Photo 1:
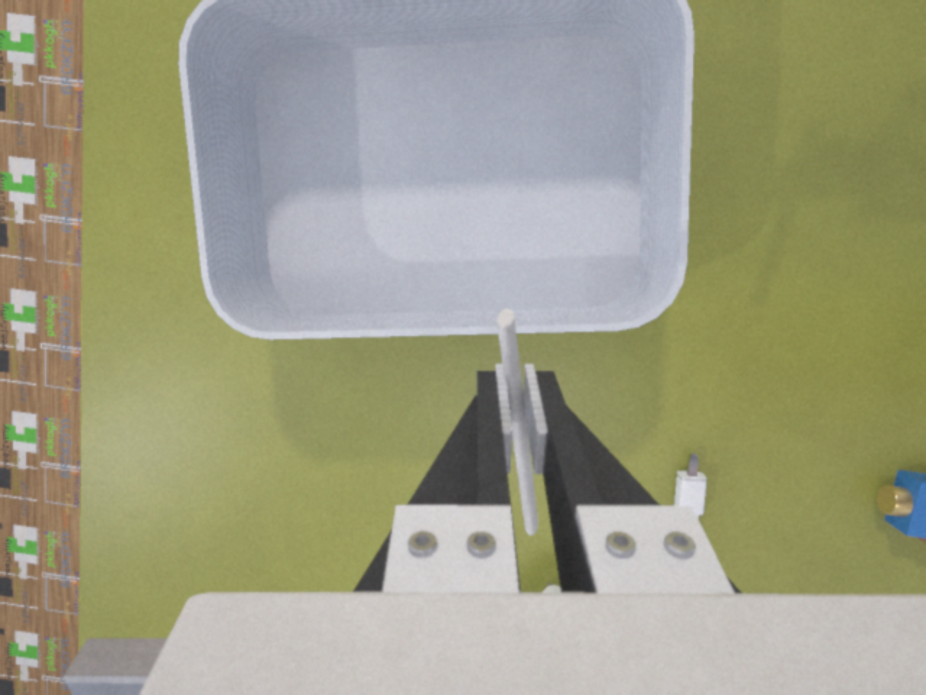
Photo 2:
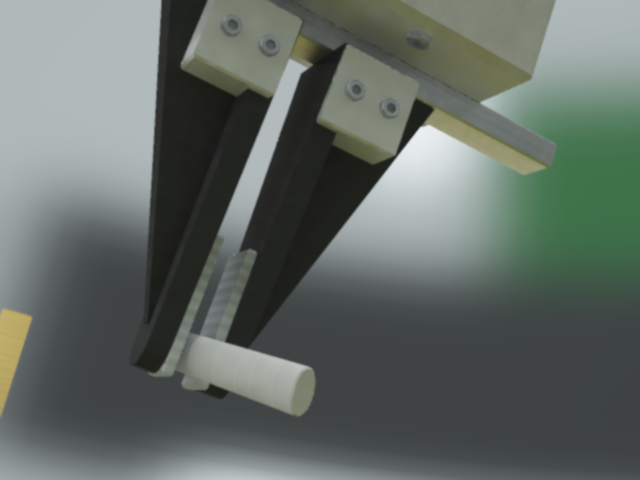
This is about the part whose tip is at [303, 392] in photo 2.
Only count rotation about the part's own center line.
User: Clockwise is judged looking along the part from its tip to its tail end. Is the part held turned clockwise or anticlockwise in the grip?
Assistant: Anticlockwise
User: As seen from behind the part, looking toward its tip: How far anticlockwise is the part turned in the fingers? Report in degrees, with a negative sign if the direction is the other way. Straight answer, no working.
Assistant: -8
